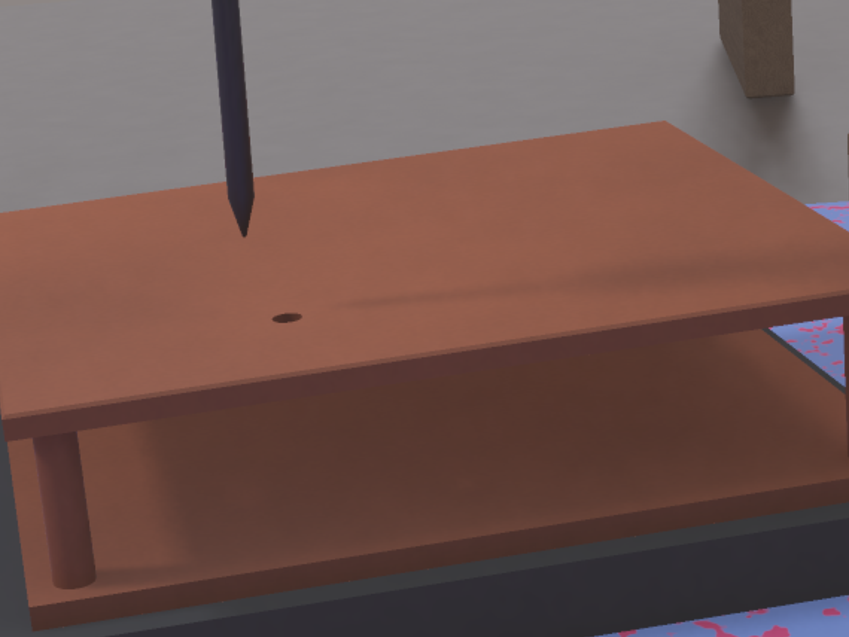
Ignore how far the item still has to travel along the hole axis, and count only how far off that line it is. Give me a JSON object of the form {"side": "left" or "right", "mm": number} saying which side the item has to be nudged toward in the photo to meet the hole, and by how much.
{"side": "right", "mm": 4.0}

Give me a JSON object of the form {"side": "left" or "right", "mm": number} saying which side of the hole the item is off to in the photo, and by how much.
{"side": "left", "mm": 4.0}

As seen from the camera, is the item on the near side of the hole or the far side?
far

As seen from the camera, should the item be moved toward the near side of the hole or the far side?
near

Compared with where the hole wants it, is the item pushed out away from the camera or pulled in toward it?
Pushed out

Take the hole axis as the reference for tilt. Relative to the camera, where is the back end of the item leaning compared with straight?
Away from the camera
